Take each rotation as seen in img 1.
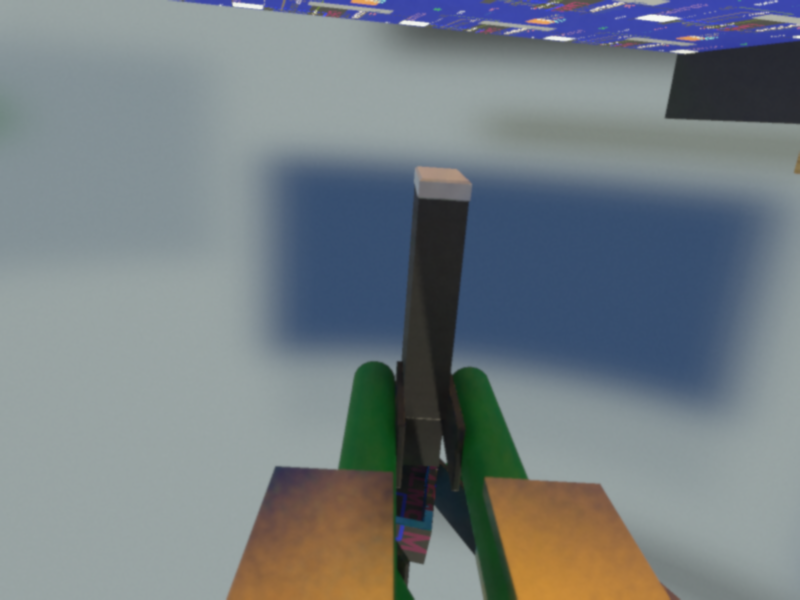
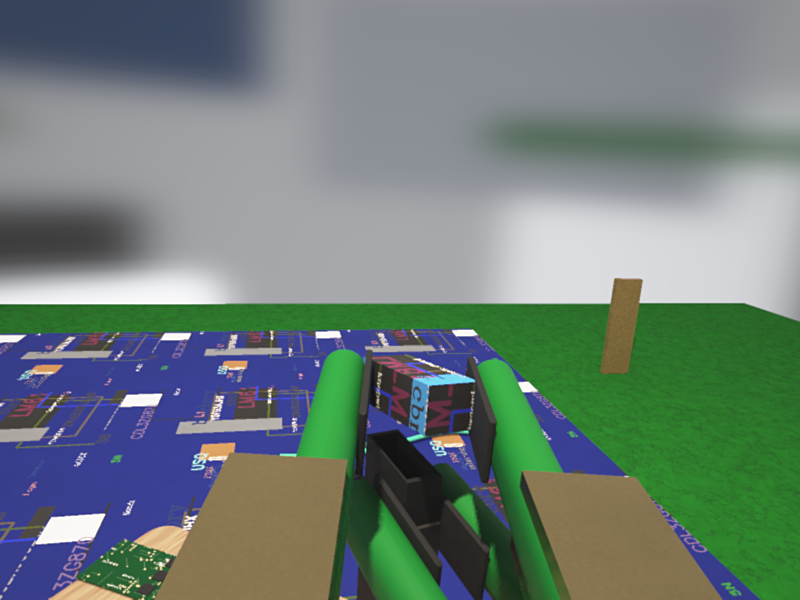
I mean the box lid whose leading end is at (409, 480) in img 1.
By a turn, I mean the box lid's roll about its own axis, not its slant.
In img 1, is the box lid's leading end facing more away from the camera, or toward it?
toward
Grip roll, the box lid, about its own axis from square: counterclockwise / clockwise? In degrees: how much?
clockwise, 31 degrees
